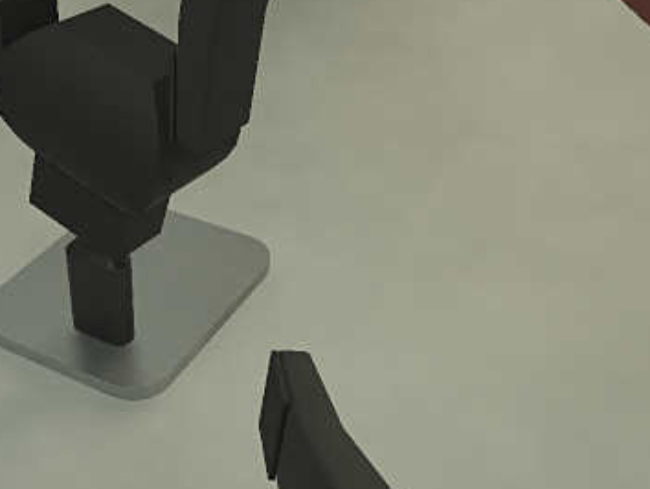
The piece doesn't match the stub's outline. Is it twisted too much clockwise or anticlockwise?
clockwise

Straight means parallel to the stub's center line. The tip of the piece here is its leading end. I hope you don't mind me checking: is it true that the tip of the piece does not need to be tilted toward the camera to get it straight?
No

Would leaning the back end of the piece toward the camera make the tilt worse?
Yes

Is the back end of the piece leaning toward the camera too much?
Yes

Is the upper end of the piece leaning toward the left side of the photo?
No
